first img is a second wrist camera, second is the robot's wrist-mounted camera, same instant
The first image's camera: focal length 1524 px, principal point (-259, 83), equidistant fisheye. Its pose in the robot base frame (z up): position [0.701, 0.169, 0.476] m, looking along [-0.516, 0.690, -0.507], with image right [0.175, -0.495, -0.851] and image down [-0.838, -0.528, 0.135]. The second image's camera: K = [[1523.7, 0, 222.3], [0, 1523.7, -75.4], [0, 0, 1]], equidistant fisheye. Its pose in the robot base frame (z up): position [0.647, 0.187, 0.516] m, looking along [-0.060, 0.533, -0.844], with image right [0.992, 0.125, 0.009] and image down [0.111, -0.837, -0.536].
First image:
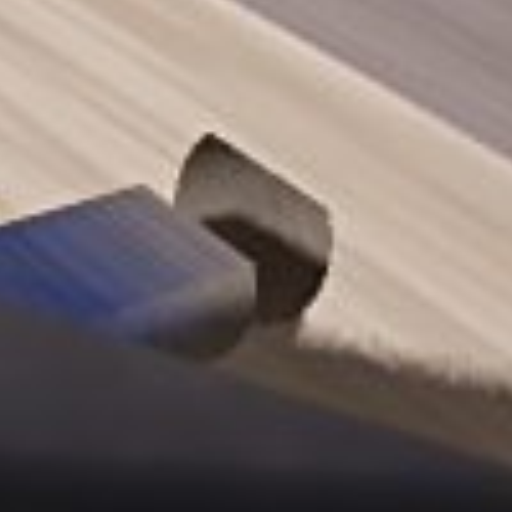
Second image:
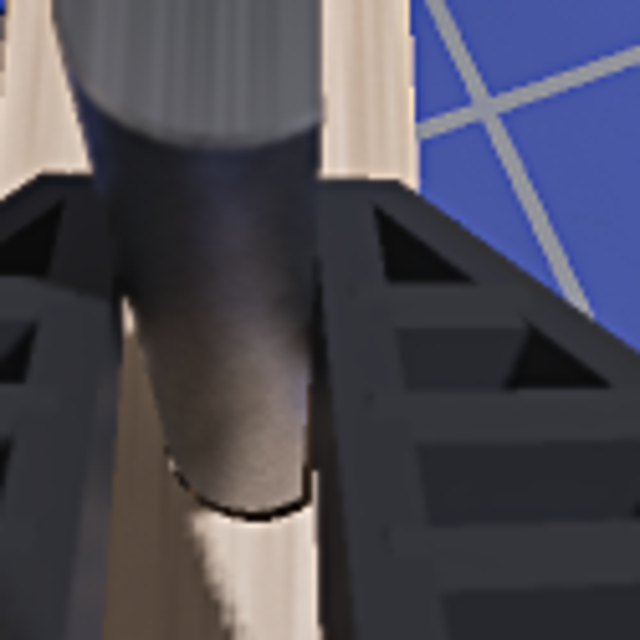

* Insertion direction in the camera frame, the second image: [-0.01, 0.54, 0.84]

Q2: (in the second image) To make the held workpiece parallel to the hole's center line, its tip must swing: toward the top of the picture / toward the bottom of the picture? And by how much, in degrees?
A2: Up, 1.0°

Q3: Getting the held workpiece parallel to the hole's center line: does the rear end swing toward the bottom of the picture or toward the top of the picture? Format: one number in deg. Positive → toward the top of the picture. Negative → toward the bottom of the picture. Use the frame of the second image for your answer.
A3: -1.0

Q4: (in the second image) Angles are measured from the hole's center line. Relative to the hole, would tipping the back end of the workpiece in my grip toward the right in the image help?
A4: Yes

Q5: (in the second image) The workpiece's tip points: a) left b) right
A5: b
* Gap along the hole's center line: 7.9 mm
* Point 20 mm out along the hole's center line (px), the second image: (264, 365)
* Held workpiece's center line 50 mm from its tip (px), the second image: (233, 145)
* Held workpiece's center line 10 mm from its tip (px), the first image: (74, 306)
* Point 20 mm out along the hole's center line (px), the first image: (38, 289)

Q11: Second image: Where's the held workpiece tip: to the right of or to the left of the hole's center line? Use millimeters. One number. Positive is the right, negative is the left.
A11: -0.5

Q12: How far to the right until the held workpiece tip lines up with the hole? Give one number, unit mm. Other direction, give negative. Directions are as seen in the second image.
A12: 0.5

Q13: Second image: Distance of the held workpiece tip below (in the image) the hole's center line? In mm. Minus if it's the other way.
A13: 1.6

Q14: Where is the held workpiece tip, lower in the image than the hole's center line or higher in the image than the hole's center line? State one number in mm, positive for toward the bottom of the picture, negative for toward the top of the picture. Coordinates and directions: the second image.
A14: 1.6
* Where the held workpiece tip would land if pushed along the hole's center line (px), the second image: (249, 452)
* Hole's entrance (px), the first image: (249, 225)
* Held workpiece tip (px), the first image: (187, 267)
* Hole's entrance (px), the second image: (255, 433)
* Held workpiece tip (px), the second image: (252, 429)
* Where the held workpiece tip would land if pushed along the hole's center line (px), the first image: (264, 242)
